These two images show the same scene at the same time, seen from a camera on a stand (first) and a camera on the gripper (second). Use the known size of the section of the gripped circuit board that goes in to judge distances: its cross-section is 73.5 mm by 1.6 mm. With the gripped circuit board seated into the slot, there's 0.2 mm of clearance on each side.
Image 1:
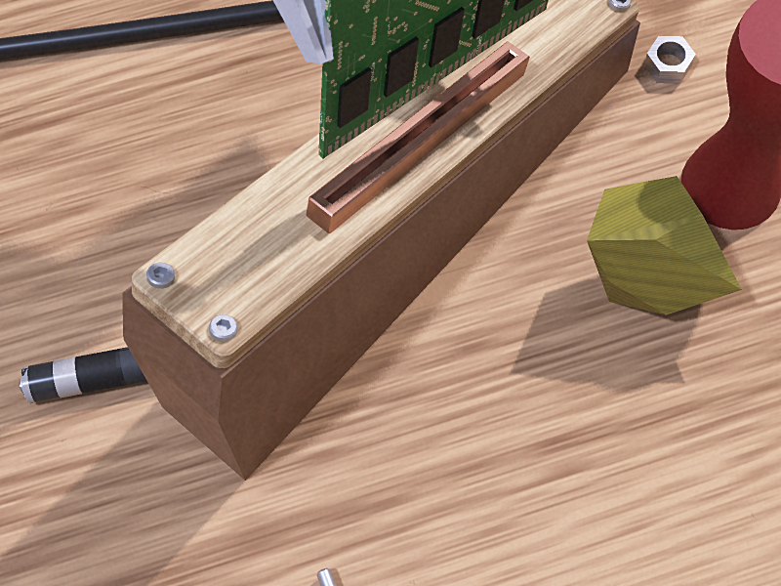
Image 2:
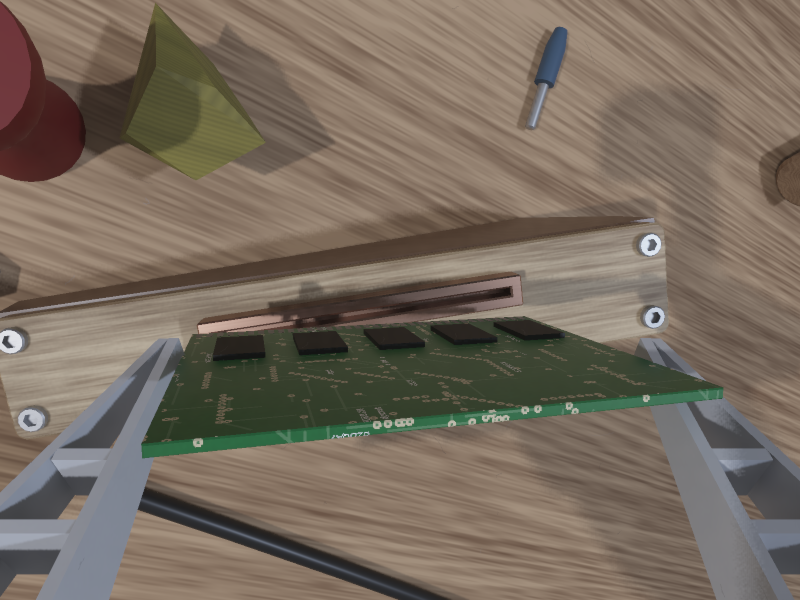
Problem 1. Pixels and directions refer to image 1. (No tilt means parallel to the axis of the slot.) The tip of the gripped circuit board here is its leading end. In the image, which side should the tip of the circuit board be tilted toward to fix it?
Left
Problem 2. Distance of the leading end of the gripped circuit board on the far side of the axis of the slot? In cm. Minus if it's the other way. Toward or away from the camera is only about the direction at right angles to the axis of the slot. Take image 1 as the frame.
0.00
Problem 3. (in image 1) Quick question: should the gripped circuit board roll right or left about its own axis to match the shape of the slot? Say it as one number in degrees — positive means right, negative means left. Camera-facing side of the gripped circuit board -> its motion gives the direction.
+8
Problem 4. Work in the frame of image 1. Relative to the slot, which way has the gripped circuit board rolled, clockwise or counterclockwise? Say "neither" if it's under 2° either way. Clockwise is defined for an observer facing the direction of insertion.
Clockwise
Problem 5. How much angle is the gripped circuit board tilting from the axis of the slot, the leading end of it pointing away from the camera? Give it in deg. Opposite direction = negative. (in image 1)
+7
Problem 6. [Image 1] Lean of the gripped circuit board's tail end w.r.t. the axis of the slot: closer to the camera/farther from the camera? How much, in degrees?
Closer, 7°
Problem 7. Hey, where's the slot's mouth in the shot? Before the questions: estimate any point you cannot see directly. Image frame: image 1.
[426, 122]
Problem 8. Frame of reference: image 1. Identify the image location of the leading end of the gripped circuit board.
[437, 79]
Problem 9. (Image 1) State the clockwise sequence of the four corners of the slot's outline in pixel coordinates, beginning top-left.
[328, 194], [507, 53], [513, 57], [335, 199]
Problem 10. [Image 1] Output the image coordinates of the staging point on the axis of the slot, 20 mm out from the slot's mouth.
[440, 65]
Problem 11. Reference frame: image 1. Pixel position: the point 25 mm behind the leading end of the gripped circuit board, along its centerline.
[448, 10]
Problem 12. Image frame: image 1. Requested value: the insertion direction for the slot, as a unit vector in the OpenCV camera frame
[-0.15, 0.57, 0.81]
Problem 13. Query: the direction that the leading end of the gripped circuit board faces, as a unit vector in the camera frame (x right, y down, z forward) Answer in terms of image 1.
[-0.07, 0.48, 0.87]
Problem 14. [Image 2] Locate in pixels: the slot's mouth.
[365, 314]
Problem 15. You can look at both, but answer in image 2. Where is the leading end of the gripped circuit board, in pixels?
[370, 327]
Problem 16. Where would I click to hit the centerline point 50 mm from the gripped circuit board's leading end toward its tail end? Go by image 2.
[445, 395]
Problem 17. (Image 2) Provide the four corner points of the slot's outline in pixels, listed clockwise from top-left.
[216, 333], [506, 288], [507, 296], [217, 341]
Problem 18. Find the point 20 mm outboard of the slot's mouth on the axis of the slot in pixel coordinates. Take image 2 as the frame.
[371, 332]
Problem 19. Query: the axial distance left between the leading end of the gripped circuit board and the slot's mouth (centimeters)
1.53 cm
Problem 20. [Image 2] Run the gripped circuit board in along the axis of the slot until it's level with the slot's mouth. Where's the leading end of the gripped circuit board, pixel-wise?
[365, 314]
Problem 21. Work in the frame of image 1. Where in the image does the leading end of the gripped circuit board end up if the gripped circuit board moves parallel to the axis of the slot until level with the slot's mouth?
[425, 122]
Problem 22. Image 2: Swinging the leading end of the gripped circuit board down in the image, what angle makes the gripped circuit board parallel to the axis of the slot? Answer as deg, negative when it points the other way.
-1
